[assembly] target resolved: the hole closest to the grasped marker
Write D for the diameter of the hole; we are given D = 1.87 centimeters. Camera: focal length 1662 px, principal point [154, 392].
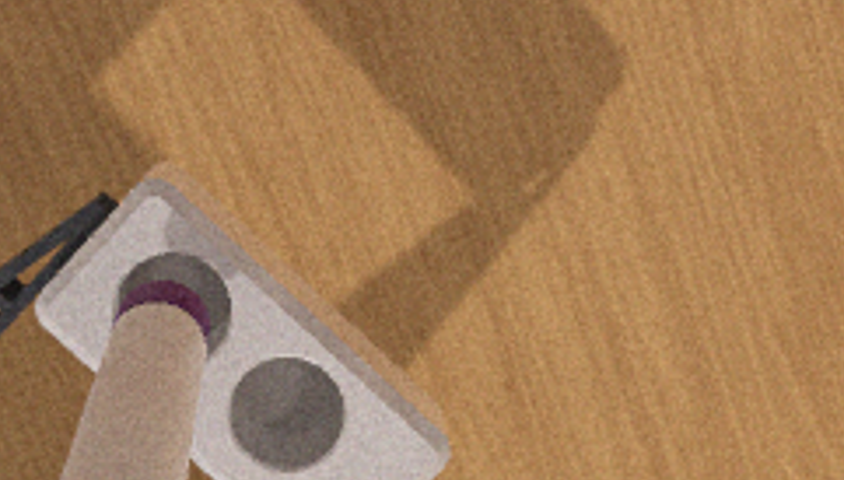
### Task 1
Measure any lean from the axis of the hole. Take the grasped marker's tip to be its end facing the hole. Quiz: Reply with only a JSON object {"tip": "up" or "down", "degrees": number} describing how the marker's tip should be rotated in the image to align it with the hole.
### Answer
{"tip": "down", "degrees": 5}
